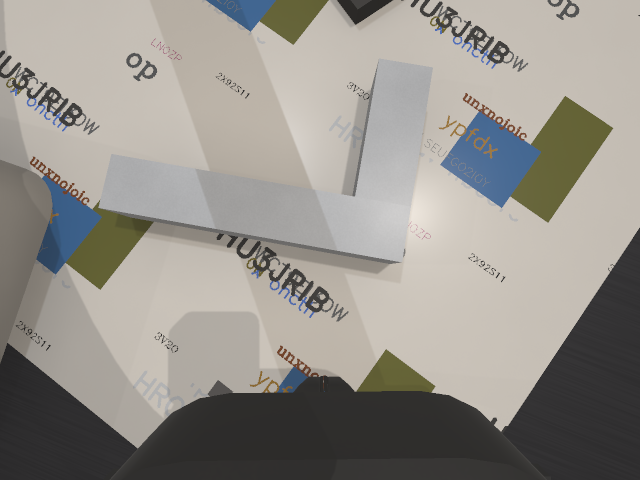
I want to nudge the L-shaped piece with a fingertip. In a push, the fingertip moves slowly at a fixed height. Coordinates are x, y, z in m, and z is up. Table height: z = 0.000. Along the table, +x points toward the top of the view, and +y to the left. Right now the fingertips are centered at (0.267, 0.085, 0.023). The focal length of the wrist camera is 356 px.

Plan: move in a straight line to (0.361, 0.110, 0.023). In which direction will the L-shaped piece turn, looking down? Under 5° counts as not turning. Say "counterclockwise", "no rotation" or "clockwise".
clockwise

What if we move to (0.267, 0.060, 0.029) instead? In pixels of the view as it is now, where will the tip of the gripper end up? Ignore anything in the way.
(380, 384)

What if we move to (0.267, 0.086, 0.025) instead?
(321, 381)
